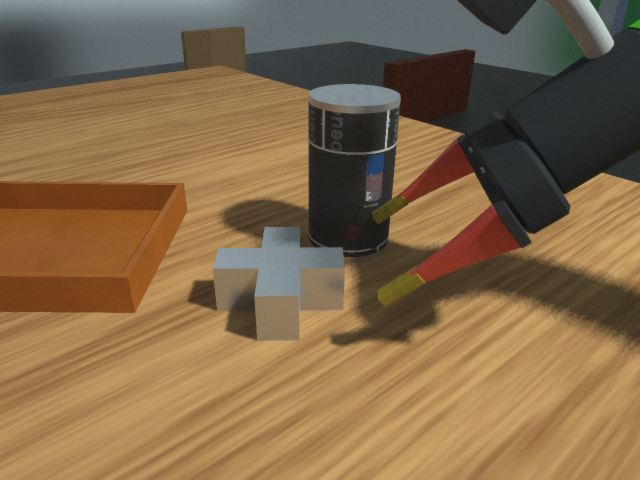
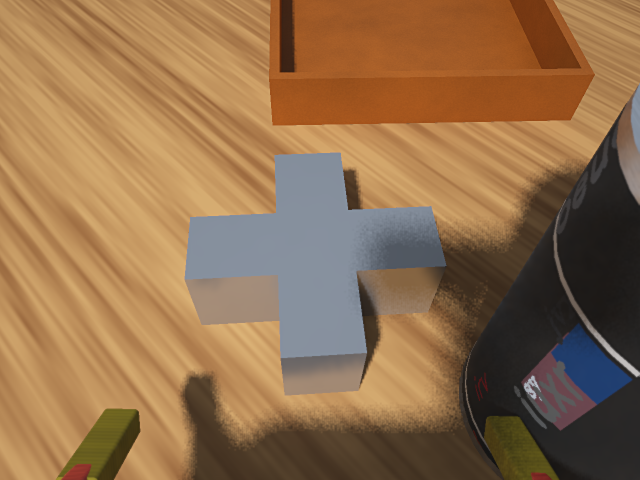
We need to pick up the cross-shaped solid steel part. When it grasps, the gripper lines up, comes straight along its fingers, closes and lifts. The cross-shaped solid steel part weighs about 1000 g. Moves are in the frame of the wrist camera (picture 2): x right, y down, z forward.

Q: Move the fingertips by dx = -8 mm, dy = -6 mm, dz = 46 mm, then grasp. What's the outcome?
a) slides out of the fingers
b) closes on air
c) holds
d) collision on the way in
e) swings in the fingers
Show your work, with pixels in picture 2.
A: Open fingertips: (161, 357) and (420, 362)
Their height above the table: 6 mm
Way in: clear.
The fingers overlap it by 16 mm from their tips.
Width at the pads: 26 mm
Once gripped, the pads press on it head-on.
Weight: about 1000 g
Center of mass: (314, 266)
That's more twist than the pads can resist.
Answer: e
